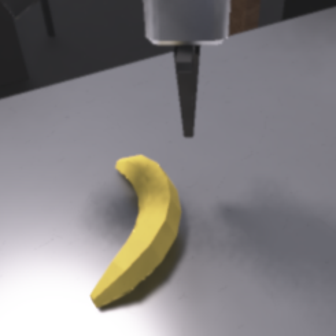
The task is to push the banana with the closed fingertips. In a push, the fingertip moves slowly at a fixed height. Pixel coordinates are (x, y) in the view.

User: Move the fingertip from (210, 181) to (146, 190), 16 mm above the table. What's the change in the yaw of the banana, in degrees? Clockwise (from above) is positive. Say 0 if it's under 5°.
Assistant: -18
